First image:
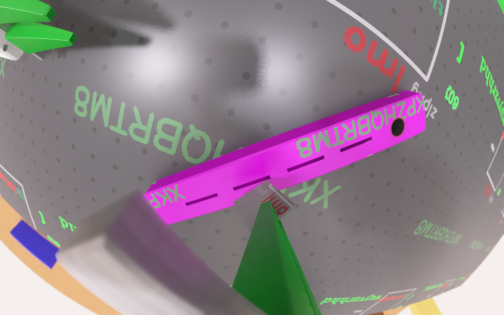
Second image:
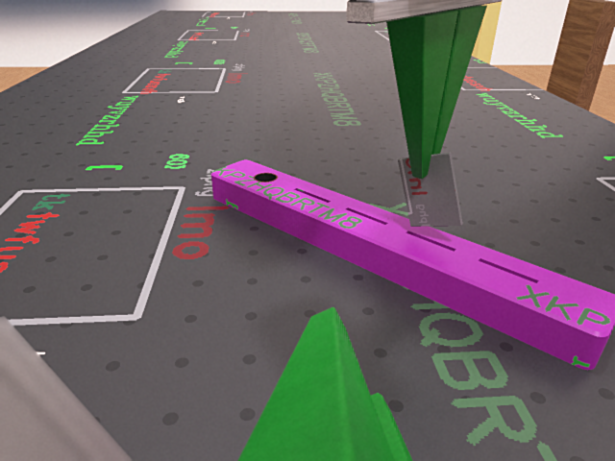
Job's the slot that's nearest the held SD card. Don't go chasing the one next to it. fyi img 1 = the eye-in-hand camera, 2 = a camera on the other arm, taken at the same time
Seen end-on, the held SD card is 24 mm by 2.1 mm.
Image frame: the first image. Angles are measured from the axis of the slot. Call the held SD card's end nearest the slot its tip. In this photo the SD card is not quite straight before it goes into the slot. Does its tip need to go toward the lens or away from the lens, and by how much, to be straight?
Toward the lens, 6°

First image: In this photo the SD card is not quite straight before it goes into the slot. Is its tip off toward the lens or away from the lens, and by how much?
Away from the lens, 6°

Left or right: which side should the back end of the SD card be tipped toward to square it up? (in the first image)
Left

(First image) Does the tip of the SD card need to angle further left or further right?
Further right

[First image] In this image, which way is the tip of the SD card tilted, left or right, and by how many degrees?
Left, 19 degrees

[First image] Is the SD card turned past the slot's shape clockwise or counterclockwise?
counterclockwise

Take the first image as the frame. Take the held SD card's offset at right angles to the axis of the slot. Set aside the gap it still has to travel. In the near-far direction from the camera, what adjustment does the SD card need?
Move it nearer the camera.

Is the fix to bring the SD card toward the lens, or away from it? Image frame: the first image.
Toward the lens, 1.3 mm.

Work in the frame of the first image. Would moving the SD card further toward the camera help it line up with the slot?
Yes
